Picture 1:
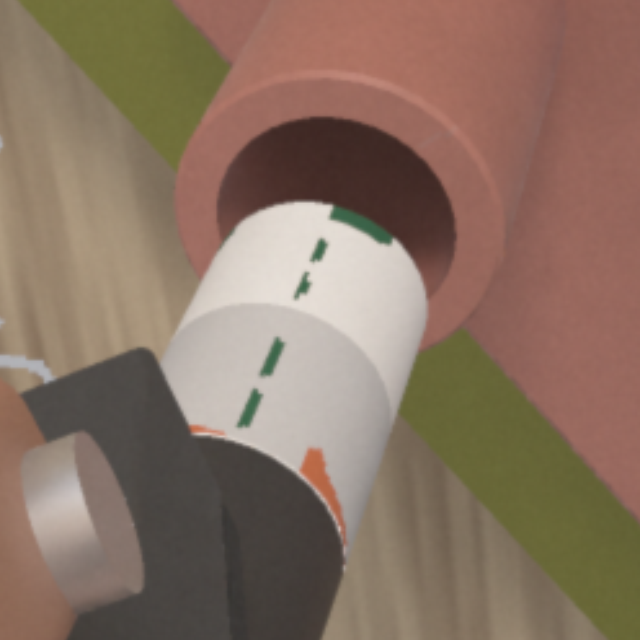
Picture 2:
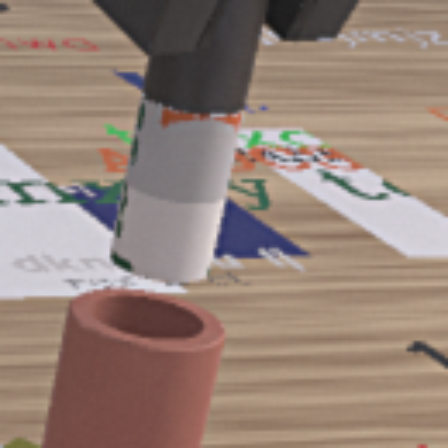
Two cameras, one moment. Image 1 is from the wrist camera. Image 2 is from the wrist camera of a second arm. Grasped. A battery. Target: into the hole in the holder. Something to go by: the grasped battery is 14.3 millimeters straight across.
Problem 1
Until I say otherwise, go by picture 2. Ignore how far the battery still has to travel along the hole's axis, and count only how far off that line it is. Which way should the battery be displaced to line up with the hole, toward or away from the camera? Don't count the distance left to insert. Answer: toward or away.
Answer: away

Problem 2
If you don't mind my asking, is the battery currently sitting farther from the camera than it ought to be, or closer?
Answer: closer

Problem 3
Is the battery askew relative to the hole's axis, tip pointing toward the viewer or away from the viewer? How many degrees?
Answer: 0°

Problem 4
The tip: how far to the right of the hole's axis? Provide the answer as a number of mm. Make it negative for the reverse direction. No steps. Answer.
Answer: 0.1
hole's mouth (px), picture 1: x=334, y=227
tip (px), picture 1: x=318, y=296
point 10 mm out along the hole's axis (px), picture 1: x=300, y=305
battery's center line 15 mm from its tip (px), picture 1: x=260, y=432
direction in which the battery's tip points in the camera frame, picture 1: [0.30, -0.57, 0.76]
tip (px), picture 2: x=158, y=266
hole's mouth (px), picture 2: x=146, y=317
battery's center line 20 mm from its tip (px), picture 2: x=186, y=133
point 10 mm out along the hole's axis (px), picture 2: x=160, y=253
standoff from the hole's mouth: 8.3 mm
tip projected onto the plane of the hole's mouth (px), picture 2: x=147, y=319
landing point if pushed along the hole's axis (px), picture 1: x=345, y=231
